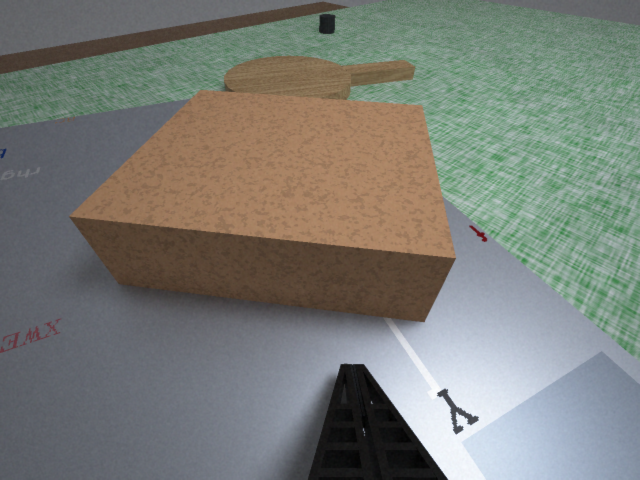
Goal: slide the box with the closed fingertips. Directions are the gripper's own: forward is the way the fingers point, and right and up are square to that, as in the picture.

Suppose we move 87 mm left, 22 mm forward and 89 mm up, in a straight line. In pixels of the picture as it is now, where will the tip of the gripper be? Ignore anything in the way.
(141, 141)

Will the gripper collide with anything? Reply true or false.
true

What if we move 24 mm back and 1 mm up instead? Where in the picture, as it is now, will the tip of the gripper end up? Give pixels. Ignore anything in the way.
(360, 410)

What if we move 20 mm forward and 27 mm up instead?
(349, 289)

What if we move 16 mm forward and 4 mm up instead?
(348, 338)

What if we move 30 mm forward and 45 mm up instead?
(348, 244)

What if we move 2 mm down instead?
(351, 374)

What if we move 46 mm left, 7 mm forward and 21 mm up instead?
(239, 312)
